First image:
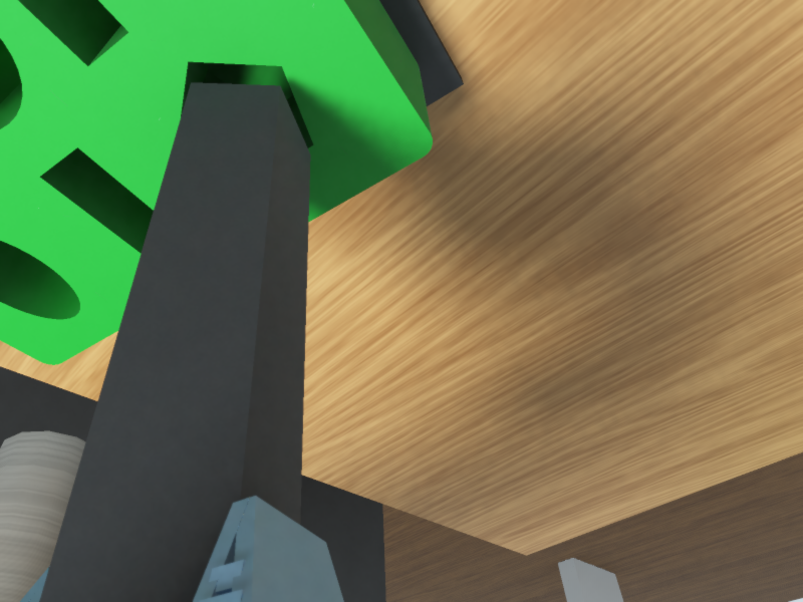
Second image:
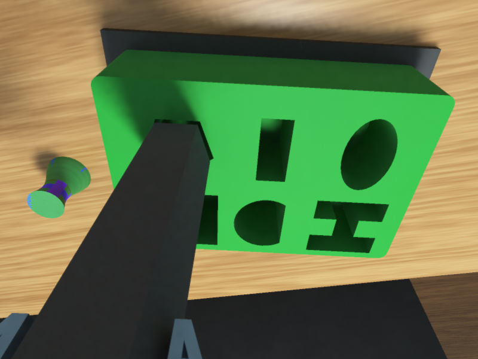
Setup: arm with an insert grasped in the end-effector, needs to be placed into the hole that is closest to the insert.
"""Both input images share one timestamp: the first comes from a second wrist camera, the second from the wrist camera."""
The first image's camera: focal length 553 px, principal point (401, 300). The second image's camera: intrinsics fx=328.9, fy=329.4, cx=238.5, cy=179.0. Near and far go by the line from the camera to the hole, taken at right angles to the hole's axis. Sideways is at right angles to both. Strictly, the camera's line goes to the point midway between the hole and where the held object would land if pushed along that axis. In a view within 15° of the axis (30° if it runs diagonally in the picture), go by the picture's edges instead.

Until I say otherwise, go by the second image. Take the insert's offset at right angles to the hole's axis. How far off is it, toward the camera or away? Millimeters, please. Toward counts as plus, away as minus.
+1.2 mm

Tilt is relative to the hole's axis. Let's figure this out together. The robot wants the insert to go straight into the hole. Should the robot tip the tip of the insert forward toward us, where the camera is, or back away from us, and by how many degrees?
Forward toward us, 5 degrees.

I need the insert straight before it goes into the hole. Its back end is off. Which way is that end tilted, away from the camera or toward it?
Toward the camera.
